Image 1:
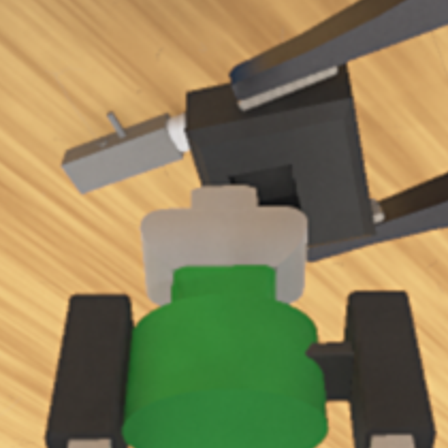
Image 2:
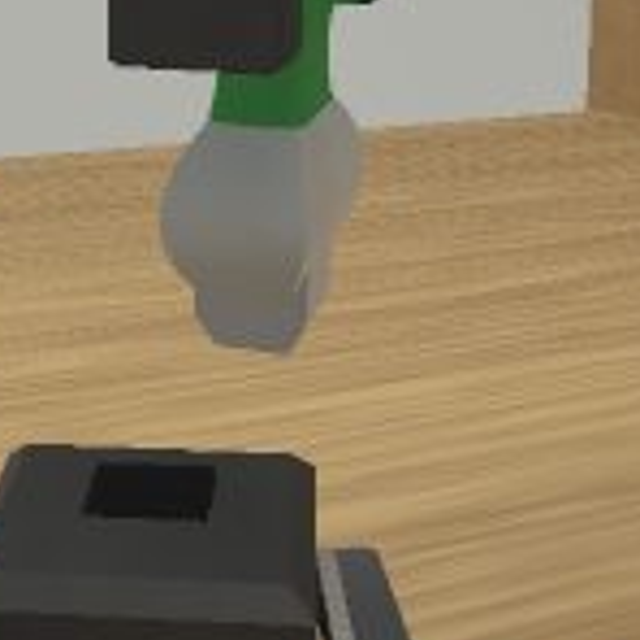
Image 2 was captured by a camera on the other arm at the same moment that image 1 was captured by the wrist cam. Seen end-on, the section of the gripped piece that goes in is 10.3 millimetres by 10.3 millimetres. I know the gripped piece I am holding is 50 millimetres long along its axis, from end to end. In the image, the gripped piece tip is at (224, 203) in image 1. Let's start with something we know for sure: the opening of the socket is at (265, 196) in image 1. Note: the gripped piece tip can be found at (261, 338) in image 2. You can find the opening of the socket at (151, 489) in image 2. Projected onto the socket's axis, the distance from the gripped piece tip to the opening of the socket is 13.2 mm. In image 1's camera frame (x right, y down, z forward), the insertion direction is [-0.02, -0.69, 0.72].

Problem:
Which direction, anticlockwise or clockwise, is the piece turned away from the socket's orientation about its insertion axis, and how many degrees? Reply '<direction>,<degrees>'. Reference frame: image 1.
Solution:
clockwise,12
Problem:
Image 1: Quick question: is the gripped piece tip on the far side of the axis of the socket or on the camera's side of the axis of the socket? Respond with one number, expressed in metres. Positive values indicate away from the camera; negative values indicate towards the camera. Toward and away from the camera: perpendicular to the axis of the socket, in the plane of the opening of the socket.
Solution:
-0.0085
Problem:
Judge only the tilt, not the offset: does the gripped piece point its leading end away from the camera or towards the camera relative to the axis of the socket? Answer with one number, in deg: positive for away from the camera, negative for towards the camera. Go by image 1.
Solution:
2
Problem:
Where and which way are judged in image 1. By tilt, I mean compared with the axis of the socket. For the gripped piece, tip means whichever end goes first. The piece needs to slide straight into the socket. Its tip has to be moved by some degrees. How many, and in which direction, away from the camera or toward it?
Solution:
2 degrees, toward the camera.
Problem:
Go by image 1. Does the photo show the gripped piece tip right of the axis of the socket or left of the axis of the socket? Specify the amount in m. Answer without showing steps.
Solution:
0.0073 m left
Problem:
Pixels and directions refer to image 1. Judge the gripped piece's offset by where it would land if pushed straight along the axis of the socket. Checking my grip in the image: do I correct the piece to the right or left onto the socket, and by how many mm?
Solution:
Right, 7.3 mm
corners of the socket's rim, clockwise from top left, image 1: (228, 177), (290, 165), (302, 215), (242, 226)
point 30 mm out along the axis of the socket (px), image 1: (271, 308)
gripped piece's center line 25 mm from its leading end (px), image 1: (225, 301)
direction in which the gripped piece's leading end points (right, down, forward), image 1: [-0.03, -0.67, 0.74]
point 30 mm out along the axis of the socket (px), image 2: (150, 173)
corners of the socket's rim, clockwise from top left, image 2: (98, 460), (216, 465), (209, 520), (81, 515)
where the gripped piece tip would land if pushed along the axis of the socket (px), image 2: (258, 468)
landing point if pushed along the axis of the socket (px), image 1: (224, 158)
